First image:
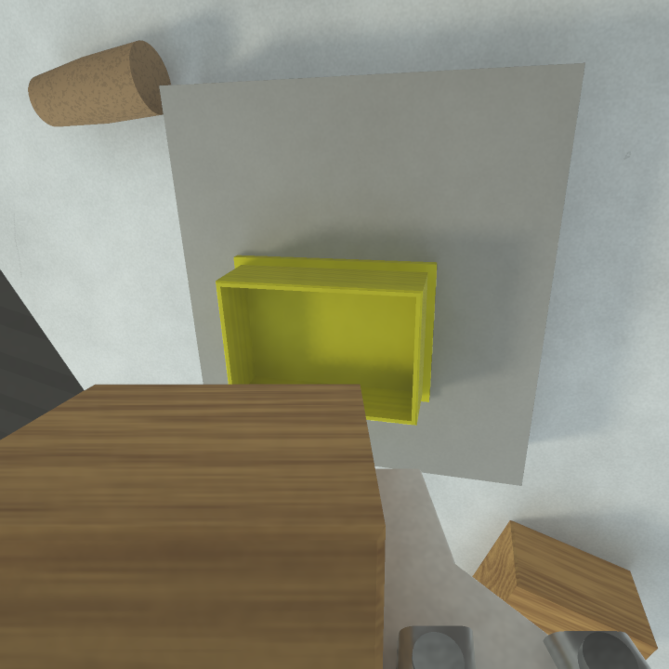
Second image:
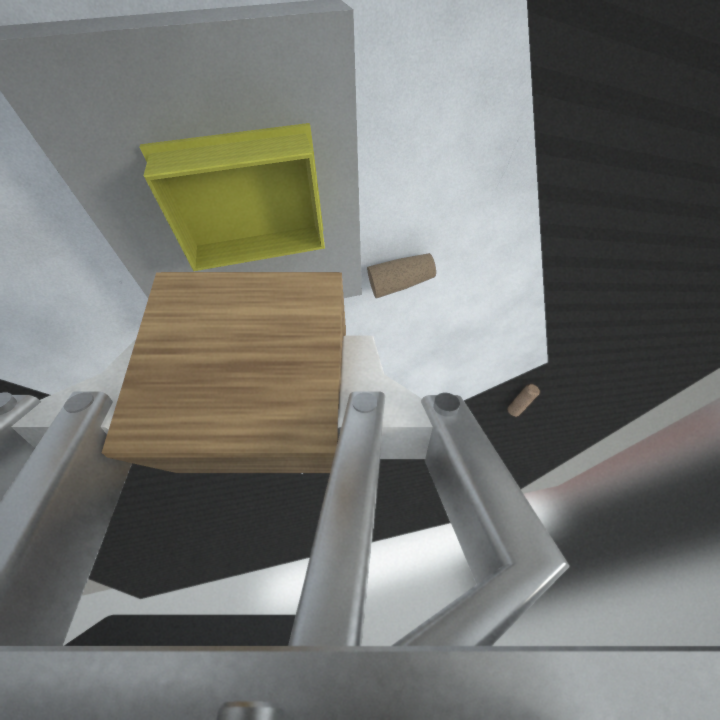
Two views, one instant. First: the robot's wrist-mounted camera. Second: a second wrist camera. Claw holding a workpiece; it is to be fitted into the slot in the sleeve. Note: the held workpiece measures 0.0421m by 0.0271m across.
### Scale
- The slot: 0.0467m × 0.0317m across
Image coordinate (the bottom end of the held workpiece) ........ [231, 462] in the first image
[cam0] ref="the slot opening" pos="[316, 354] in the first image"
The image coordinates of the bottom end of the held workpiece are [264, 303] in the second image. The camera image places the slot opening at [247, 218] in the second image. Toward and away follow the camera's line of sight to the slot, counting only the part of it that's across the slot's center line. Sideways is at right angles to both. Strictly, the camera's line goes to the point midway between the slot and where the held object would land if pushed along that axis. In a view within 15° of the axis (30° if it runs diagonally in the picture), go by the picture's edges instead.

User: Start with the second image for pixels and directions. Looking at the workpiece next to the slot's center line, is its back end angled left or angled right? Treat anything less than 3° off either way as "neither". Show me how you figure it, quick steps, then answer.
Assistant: Leading end at [264, 303]
30 mm back along its center line: [249, 414]
If it were straight, that would be at [276, 399]
The difference has a component of 28.9 px left
At about 4.74 px/mm, that's 28.9 / 4.74 = 6.1 mm
Its back end leans asin(6.1 / 30) = 12° that way, so its leading end points right
So: left
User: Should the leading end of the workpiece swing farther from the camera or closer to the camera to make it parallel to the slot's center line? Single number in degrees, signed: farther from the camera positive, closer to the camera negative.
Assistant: 15
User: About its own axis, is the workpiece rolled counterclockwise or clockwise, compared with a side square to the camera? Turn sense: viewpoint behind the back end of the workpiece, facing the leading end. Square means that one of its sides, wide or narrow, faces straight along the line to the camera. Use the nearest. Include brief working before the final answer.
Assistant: Across its leading end, its midline runs from [187, 303] to [341, 303]
Square to the camera, that would run from [179, 288] to [339, 316]
So it's rolled about 18° counterclockwise
So: counterclockwise
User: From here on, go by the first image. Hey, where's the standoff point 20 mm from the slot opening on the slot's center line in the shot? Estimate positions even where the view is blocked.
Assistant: [289, 395]
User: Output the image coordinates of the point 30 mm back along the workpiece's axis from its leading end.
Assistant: [173, 586]
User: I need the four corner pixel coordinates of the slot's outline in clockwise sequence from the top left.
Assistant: [220, 286], [416, 297], [411, 421], [234, 401]
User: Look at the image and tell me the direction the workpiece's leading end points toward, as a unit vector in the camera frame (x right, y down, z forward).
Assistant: [0.00, -0.18, 0.98]
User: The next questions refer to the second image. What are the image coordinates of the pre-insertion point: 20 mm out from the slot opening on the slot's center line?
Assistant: [251, 253]
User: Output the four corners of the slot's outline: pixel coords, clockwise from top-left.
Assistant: [150, 180], [309, 158], [321, 246], [195, 268]
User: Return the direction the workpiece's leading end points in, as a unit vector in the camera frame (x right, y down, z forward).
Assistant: [0.00, -0.91, 0.41]
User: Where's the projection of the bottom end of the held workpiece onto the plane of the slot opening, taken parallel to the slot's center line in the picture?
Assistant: [254, 216]
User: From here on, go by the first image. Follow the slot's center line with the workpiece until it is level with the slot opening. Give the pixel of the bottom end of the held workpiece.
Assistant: [307, 353]
